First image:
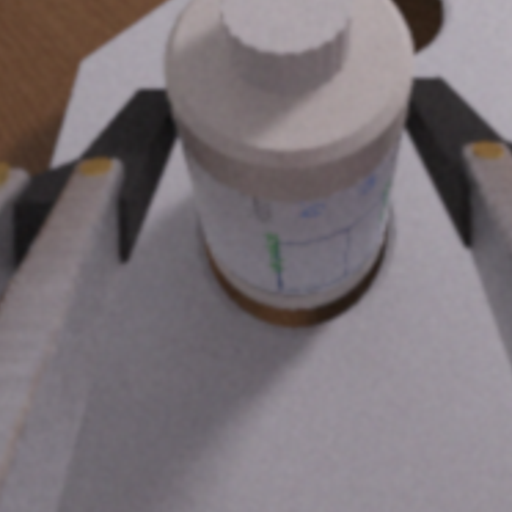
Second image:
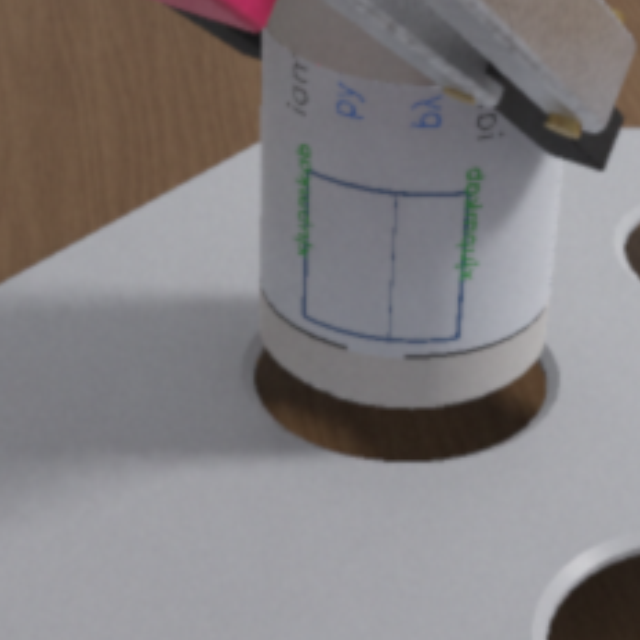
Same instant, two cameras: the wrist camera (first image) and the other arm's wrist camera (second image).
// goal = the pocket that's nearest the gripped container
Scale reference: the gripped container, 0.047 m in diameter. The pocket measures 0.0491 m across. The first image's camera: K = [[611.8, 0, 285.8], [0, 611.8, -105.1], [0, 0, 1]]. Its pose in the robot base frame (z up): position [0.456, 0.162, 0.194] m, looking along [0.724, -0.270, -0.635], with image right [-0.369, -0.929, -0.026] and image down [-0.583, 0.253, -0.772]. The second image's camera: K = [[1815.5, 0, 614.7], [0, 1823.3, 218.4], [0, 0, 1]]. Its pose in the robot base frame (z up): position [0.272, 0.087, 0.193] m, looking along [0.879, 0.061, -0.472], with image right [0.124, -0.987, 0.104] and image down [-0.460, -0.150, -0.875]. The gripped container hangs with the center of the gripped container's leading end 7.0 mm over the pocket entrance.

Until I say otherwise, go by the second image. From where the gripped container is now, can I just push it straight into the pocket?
Yes. It's lined up and straight, so guide it straight in.
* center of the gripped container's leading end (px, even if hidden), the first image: (294, 207)
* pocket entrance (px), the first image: (295, 218)
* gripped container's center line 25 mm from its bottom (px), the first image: (292, 159)
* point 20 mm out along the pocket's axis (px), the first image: (294, 182)
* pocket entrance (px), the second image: (402, 368)
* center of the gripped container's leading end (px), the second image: (403, 333)
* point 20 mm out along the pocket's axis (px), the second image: (408, 265)
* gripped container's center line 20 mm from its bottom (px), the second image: (409, 227)
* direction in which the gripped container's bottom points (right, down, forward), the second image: [-0.10, 0.88, 0.47]
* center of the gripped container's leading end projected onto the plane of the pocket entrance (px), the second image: (401, 369)
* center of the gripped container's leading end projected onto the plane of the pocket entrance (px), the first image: (294, 218)
